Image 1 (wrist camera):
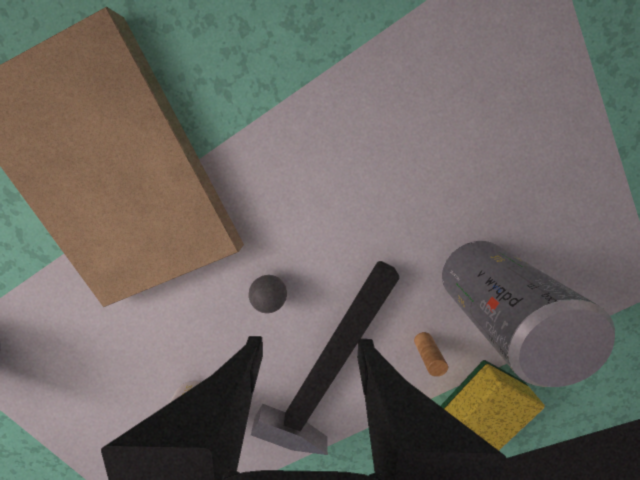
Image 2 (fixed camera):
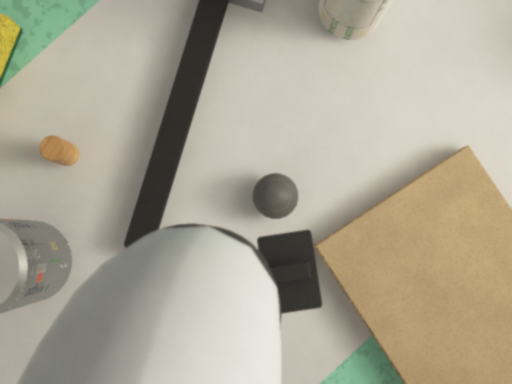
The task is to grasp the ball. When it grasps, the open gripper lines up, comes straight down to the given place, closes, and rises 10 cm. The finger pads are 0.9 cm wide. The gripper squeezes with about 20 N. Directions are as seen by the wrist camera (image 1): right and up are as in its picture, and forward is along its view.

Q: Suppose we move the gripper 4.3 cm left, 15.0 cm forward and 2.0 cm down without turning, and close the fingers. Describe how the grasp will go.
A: A finger catches its edge, and pushes it aside.

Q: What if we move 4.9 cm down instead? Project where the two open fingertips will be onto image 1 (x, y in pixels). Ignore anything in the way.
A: (263, 449) and (357, 450)

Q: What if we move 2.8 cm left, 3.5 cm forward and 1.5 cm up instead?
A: (226, 299) and (302, 301)

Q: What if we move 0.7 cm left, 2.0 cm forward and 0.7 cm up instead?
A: (257, 320) and (340, 322)

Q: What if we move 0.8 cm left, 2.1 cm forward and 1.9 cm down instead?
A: (255, 367) and (338, 369)

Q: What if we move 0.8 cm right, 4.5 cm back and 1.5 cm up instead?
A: (261, 348) and (398, 351)

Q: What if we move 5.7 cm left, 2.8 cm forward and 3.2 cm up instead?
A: (171, 272) and (251, 274)

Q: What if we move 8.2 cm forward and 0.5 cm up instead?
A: (283, 301) and (344, 302)

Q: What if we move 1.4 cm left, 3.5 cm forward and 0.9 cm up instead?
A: (250, 309) and (326, 311)
